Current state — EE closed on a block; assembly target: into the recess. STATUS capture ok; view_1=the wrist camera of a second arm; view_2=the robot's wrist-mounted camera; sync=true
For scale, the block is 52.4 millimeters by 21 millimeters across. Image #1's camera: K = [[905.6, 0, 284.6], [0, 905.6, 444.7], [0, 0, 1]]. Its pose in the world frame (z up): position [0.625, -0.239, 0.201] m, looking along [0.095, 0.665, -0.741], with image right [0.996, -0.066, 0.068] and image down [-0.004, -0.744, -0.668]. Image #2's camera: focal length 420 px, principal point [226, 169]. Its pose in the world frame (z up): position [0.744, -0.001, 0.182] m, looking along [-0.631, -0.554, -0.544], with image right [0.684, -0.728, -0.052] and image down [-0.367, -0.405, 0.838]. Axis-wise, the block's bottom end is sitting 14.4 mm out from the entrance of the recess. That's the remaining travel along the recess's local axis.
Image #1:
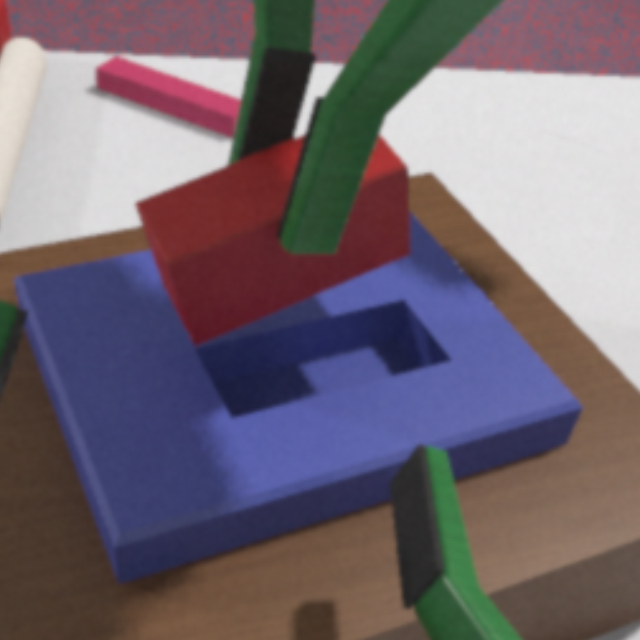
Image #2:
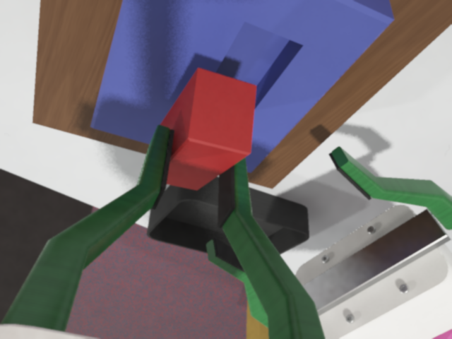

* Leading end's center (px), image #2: [202, 106]
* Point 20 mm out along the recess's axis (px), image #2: [239, 122]

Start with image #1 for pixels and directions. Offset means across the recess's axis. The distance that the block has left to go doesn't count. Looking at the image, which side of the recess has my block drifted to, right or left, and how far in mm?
Left, 10.8 mm

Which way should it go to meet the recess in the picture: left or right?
Right
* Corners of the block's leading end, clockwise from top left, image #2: [199, 67], [254, 84], [203, 135], [161, 124]
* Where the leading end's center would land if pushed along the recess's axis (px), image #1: [281, 320]

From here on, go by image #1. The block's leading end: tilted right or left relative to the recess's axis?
Right
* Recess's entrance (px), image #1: [324, 354]
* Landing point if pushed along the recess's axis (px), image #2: [205, 79]

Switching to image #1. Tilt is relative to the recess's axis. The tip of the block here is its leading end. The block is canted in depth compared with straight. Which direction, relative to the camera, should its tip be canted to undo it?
Toward the camera

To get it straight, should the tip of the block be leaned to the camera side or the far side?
Lean it 9° to the camera side.
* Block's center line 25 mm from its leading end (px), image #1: [269, 185]
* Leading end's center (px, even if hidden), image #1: [285, 272]
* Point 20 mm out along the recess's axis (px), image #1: [333, 285]
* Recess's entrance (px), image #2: [241, 83]
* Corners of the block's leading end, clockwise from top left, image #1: [167, 287], [367, 204], [406, 256], [197, 345]
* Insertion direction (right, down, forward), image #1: [-0.07, 0.67, 0.74]
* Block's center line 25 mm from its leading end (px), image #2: [194, 168]

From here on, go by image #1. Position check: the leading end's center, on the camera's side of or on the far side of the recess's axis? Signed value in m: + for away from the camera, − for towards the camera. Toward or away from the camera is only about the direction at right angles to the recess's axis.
+0.0102

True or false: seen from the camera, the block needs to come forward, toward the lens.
True

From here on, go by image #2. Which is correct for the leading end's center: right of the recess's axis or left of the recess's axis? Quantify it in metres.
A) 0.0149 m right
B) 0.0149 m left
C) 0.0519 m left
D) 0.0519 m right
B
